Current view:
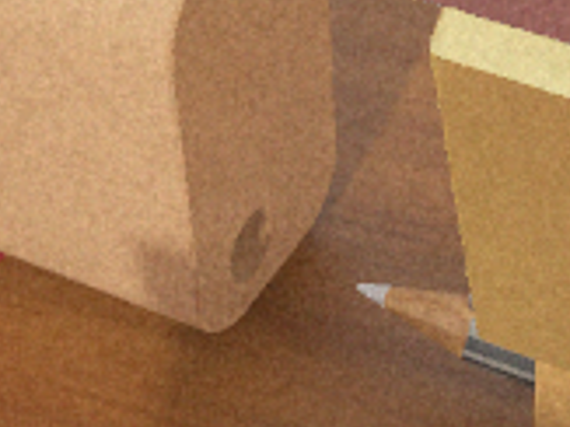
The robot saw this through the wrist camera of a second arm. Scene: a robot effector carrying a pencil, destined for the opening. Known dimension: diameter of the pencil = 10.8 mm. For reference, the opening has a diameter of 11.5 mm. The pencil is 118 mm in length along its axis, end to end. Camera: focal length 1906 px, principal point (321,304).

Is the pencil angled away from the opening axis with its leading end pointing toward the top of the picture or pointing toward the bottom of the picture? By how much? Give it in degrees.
0°

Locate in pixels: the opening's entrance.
(251,246)

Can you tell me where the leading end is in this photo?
(359,286)

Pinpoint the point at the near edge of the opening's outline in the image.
(235,241)

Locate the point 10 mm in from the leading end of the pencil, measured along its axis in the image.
(422,309)

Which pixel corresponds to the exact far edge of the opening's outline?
(266,252)

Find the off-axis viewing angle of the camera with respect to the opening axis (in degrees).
66°

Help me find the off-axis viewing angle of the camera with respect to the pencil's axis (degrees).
70°

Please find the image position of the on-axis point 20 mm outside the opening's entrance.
(374,291)

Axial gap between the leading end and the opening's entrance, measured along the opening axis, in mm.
17.6 mm

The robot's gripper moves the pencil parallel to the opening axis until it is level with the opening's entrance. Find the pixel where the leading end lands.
(251,246)
